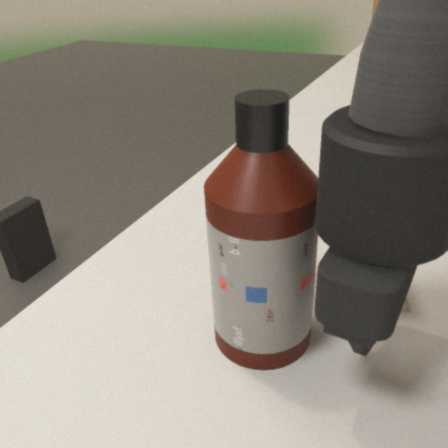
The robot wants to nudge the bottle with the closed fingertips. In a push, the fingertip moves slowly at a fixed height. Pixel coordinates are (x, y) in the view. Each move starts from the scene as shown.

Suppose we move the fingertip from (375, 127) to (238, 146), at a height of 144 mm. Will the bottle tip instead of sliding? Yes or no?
Yes

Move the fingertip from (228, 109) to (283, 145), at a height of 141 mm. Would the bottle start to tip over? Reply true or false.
true
